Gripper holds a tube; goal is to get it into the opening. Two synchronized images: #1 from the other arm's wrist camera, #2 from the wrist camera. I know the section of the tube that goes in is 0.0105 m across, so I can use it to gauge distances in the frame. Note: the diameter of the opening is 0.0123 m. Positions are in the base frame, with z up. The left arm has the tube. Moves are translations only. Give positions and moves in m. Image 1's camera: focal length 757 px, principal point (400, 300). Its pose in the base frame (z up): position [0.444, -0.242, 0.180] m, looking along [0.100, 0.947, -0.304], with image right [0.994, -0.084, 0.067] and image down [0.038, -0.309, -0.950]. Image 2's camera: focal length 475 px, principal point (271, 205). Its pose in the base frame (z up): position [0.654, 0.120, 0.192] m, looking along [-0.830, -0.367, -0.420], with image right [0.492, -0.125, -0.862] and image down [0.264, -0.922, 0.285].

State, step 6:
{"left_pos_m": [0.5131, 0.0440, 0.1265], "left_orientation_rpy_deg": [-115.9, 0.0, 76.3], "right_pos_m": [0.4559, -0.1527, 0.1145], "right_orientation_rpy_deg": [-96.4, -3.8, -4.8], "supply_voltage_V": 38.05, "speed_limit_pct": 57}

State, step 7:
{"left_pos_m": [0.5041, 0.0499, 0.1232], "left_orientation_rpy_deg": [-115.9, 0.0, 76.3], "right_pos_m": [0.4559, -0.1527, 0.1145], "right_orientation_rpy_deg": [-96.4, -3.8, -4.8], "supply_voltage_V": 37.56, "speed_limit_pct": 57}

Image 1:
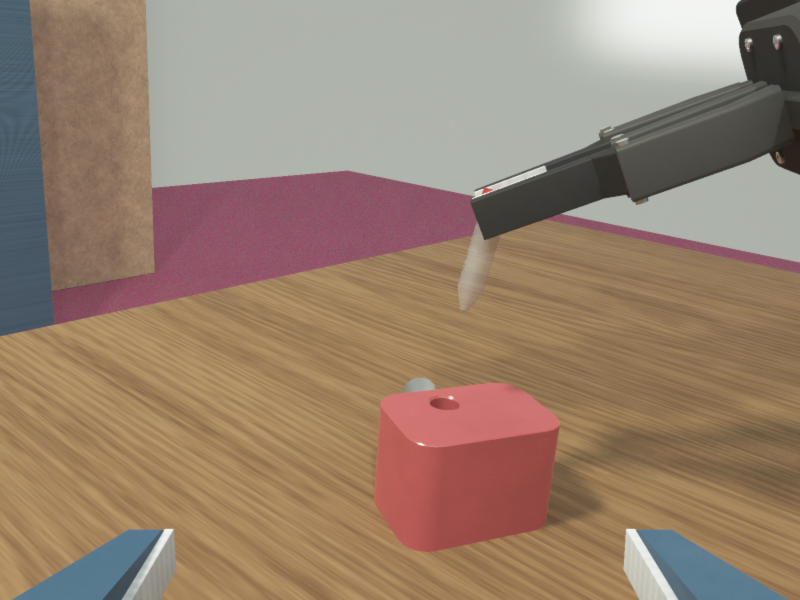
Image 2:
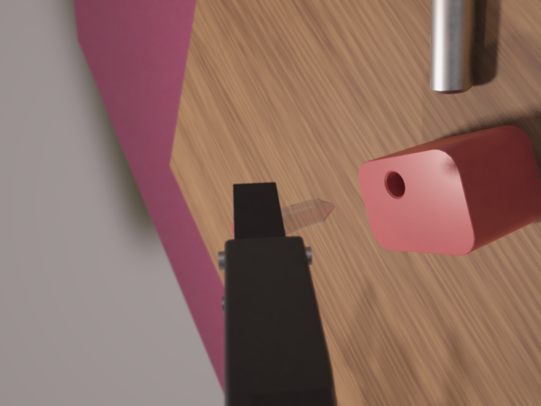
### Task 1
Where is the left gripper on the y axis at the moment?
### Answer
0.0499 m
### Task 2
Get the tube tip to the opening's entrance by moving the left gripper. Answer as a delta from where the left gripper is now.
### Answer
[-0.0046, -0.0025, -0.0394]
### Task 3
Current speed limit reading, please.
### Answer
57%
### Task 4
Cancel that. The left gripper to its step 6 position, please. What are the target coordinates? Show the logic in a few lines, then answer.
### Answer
Now at [0.5041, 0.0499, 0.1232]
Move by [0.0090, -0.0059, 0.0033]
x: 0.5041 + 0.0090 = 0.5131
y: 0.0499 - 0.0059 = 0.0440
z: 0.1232 + 0.0033 = 0.1265
Answer: [0.5131, 0.0440, 0.1265]
